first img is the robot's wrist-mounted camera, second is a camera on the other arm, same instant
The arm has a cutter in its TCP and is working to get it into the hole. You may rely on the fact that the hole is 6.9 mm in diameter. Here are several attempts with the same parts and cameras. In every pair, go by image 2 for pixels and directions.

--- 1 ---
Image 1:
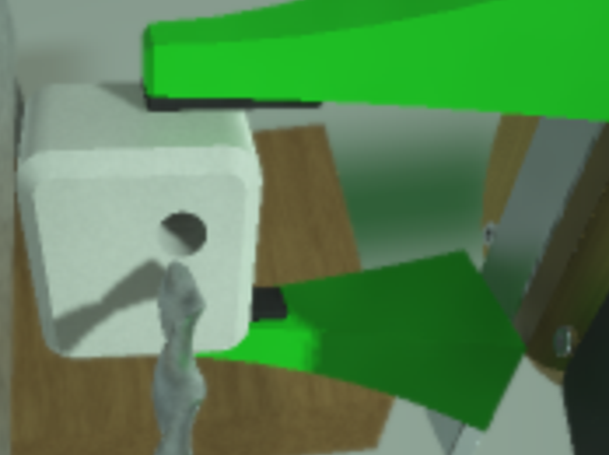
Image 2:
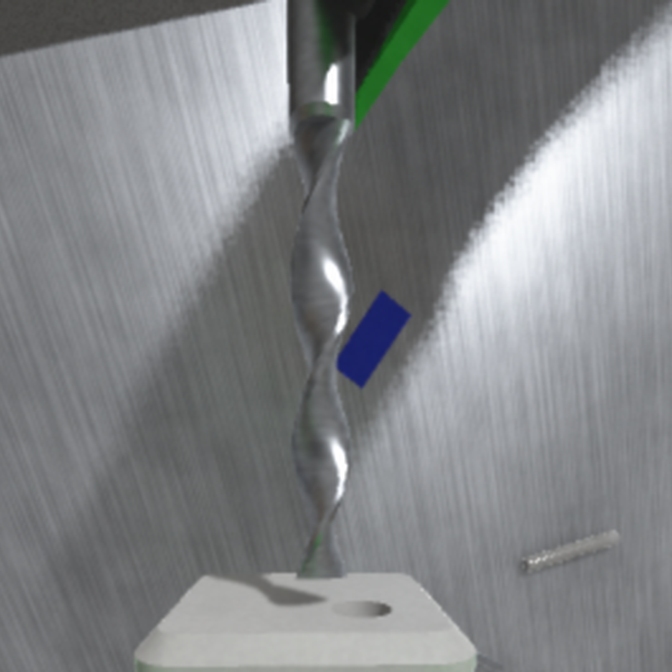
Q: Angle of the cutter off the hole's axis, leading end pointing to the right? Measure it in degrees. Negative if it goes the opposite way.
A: 0.3
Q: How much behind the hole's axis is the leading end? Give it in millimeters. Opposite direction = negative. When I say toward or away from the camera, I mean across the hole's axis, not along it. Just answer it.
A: -0.2
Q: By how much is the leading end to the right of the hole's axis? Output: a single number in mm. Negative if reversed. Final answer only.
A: -4.3
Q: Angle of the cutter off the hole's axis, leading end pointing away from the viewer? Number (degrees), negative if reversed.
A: -5.5
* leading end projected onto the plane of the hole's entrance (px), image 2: (321, 608)

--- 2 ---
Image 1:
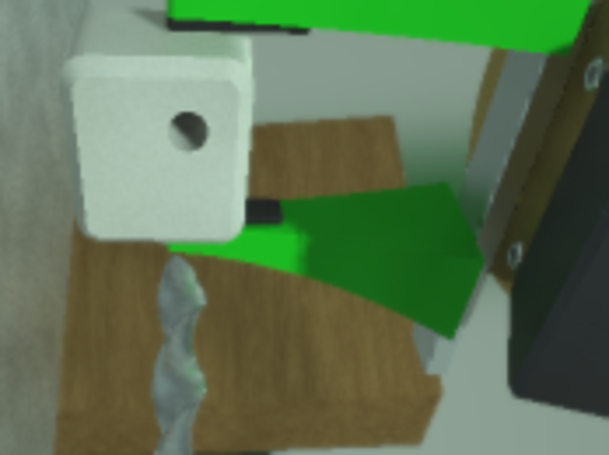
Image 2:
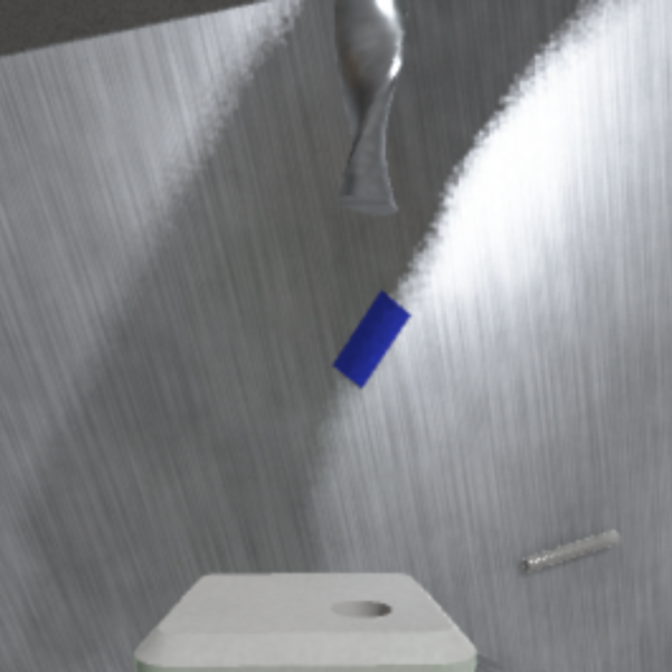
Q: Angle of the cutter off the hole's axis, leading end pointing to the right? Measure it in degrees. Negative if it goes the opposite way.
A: 0.0
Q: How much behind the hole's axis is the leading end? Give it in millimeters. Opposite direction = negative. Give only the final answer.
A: 0.0
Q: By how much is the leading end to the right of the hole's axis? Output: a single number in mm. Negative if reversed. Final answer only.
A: -0.1
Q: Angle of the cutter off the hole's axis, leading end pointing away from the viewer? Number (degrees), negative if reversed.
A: 0.0
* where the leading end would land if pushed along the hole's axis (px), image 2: (359, 608)

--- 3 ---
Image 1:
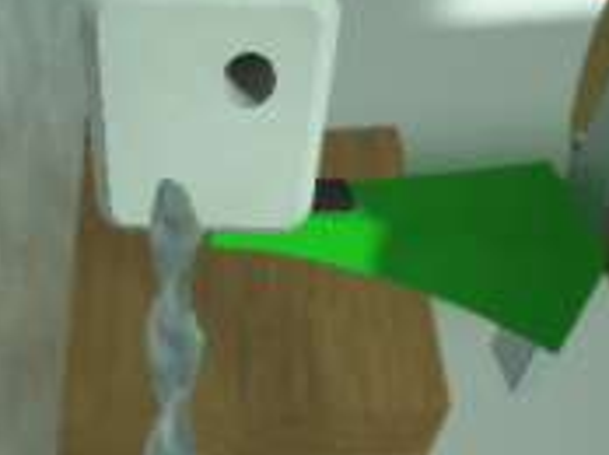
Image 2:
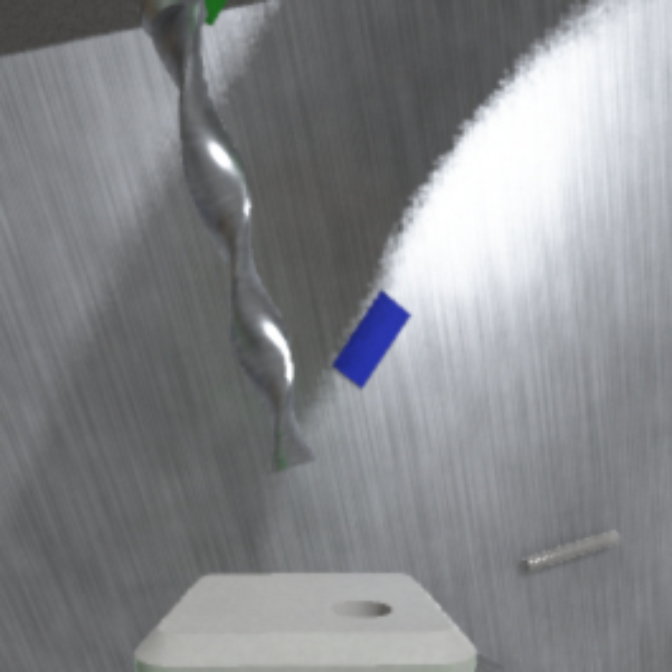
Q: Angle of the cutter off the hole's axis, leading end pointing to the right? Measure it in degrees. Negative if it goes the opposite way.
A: 14.8
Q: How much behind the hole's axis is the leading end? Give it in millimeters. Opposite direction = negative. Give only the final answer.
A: 8.5
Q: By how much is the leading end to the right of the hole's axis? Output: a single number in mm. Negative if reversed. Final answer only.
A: -7.6
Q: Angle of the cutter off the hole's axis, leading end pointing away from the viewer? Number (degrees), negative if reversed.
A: 1.5
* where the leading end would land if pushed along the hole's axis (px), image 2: (296, 590)
